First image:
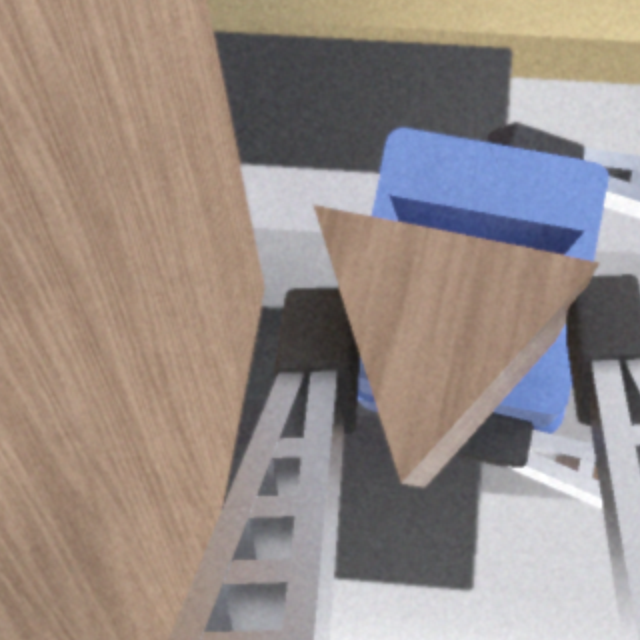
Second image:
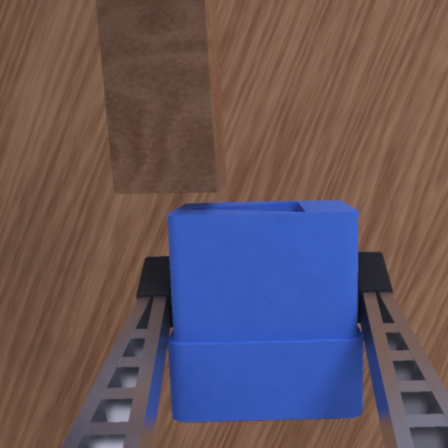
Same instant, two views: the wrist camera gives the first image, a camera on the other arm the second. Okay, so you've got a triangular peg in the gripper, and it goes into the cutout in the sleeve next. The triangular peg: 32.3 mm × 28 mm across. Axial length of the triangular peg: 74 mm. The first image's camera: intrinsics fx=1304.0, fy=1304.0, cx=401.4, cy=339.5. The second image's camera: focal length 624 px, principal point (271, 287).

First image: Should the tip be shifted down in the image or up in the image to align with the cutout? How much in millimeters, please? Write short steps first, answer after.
Tip at (448, 376), cutout at (476, 268)
Gap along the axis ≈ 4.5 mm
Pushed straight in, it lands at (448, 379)
Its miss has a component of 110.7 px down in the image
Scale that way ≈ 5.82 px/mm
Offset = 110.7 / 5.82 = 19.0 mm
So: 19.0 mm up
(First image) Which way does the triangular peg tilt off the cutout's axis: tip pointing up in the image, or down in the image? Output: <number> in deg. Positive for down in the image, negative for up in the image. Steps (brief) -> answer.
Tip at (448, 376)
50 mm back along its center line: (442, 341)
If it were straight, that would be at (444, 331)
The difference has a component of 9.7 px down in the image
At about 7.76 px/mm, that's 9.7 / 7.76 = 1.2 mm
Its back end leans asin(1.2 / 50) = 1° that way, so its tip points up in the image
So: -1
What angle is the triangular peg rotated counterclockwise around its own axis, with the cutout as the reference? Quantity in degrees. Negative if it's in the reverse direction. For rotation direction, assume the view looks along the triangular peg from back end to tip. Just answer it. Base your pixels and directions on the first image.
-1
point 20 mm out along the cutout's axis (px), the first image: (477, 243)
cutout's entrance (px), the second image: (262, 207)
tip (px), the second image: (186, 190)
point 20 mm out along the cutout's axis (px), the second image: (261, 126)
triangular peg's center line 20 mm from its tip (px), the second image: (180, 109)
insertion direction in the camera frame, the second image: [0.02, 0.98, 0.21]
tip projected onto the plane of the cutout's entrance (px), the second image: (187, 208)
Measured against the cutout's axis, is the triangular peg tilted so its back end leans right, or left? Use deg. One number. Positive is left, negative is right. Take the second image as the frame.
1
